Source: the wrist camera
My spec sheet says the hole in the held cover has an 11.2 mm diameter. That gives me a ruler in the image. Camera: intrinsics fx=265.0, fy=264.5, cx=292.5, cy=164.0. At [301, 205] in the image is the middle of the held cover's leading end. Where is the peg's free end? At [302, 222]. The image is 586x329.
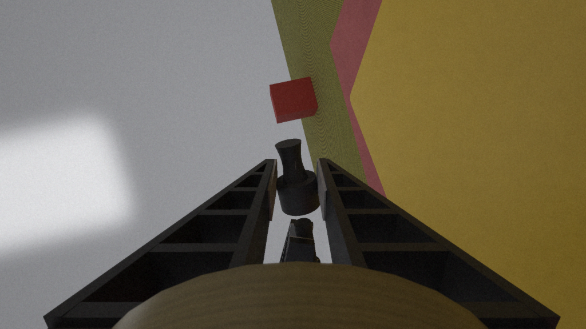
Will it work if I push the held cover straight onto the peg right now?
Not yet. Swing the held cover's rear end 2 deg right, pivoting on its leading end. Move the held cover 0.9 mm left and 10.7 mm away from the camera. Then slide it straight on.

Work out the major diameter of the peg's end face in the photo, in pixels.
17

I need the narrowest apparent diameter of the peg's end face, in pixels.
10

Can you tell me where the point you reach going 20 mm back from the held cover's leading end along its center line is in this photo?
[294, 173]

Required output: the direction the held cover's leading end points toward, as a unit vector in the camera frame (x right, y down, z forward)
[0.19, 0.91, 0.36]

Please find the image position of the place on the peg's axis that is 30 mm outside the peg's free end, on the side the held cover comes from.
[295, 179]

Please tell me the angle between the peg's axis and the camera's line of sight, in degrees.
57

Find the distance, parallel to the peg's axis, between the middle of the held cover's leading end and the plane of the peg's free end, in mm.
18.4 mm

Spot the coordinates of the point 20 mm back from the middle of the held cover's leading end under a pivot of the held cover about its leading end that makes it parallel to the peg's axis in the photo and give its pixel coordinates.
[295, 172]

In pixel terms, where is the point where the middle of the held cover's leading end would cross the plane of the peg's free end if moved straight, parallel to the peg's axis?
[305, 232]
